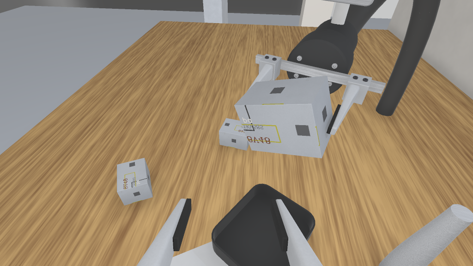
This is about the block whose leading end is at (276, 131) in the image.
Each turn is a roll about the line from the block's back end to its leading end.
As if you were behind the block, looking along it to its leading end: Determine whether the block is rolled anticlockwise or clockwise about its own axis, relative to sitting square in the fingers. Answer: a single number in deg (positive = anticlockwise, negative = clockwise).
-21
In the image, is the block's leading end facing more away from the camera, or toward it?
Toward
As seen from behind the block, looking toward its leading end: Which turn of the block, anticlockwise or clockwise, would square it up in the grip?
Anticlockwise
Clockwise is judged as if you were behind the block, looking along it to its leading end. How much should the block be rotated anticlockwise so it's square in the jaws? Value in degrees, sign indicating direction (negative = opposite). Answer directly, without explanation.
21
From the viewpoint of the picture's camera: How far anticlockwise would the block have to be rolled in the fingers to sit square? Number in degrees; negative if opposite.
-21
